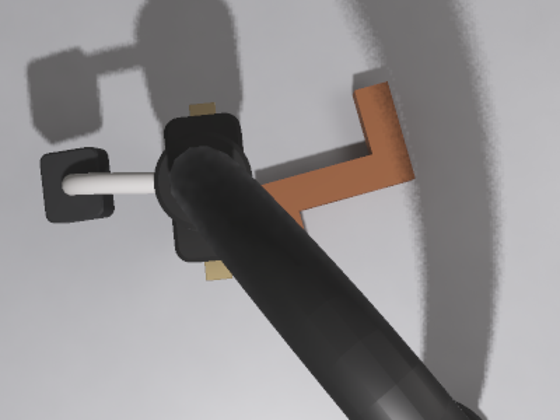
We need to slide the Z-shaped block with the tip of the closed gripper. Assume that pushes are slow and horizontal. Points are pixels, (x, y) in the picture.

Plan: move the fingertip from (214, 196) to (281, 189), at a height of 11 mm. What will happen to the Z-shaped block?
It slides along with almost no turn.
